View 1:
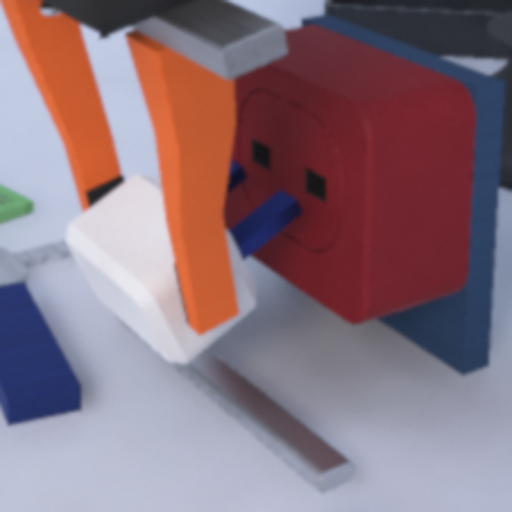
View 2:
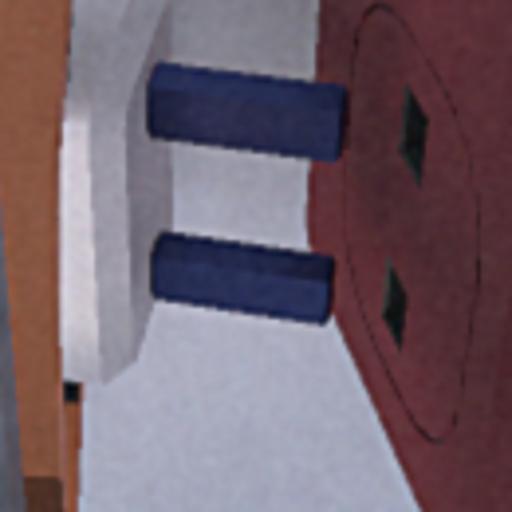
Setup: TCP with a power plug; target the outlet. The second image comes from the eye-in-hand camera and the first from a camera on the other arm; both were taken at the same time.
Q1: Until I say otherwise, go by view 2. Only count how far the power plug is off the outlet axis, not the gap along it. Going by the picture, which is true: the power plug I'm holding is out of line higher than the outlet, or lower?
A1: higher
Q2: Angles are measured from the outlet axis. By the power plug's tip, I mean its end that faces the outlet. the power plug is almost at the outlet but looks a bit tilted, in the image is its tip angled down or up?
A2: its tip is angled down.
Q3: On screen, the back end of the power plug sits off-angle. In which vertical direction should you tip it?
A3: Down
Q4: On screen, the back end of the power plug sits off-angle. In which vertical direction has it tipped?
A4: Up
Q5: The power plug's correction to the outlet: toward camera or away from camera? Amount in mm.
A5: Toward camera, 1.2 mm.
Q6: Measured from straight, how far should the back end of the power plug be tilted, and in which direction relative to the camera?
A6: 19°, toward the camera
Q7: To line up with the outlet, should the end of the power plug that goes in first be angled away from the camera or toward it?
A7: away
